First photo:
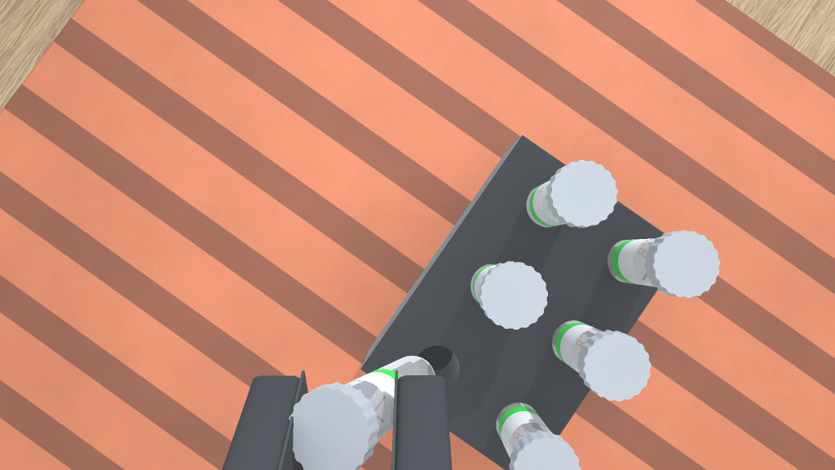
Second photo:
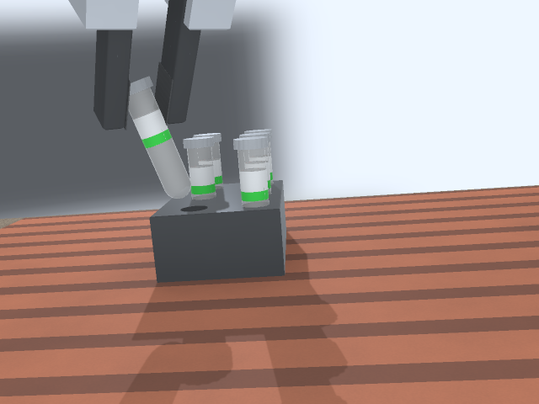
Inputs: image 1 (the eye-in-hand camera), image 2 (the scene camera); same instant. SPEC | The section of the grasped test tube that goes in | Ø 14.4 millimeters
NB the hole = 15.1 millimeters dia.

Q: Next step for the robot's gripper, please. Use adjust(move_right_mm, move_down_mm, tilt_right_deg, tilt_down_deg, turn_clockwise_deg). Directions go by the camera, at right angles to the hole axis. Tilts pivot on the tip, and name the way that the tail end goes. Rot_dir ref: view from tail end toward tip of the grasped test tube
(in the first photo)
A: adjust(6.1, -0.6, 17, 3, 0)

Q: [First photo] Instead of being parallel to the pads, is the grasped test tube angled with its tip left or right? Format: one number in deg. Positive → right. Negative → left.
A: 17
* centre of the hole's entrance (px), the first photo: (436, 368)
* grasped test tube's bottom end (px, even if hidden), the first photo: (418, 375)
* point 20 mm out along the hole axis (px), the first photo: (440, 384)
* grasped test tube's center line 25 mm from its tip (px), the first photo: (392, 392)
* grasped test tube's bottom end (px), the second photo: (182, 197)
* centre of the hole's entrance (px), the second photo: (194, 208)
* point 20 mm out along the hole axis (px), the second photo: (190, 171)
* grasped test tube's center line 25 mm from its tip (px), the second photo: (163, 153)
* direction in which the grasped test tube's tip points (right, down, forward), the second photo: [0.35, 0.89, 0.28]
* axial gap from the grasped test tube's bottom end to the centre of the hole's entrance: 7 mm
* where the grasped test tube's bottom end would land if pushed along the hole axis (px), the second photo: (184, 210)
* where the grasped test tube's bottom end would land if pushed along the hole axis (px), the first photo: (418, 370)
